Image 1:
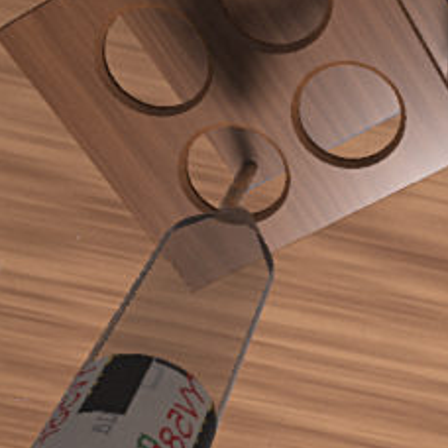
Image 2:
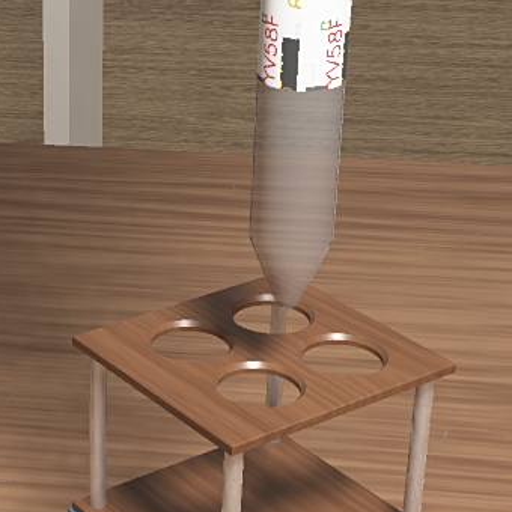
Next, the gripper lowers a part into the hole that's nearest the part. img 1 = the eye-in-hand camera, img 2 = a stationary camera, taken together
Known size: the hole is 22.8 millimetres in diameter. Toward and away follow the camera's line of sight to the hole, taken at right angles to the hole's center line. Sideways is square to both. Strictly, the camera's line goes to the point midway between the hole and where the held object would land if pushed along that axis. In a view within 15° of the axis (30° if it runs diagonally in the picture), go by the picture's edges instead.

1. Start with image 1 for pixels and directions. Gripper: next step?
Shift the part 5 mm to the left and 4 mm further from the camera. Then guide it straight in.
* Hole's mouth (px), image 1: (234, 175)
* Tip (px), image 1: (239, 218)
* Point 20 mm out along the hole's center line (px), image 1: (212, 214)
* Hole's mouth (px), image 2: (258, 383)
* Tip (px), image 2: (286, 303)
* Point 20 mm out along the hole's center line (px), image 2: (262, 319)
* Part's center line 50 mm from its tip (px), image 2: (297, 129)
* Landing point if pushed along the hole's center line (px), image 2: (281, 380)
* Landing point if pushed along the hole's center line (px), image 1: (262, 171)
